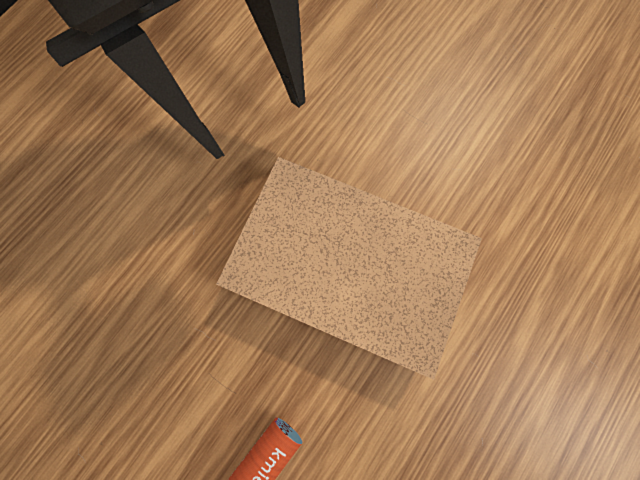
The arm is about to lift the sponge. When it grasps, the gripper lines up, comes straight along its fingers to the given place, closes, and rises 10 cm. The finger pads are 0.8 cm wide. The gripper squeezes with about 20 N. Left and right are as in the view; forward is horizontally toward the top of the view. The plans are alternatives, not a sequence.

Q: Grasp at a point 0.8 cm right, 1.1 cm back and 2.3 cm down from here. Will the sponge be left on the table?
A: Yes

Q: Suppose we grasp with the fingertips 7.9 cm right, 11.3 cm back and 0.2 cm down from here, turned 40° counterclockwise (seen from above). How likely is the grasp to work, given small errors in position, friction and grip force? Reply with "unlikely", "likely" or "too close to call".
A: unlikely

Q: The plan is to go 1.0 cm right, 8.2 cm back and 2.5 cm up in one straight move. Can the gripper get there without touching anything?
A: Yes

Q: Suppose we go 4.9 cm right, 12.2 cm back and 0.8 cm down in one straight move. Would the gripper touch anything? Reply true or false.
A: true

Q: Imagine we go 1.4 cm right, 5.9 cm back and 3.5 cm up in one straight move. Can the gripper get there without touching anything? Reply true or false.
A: true
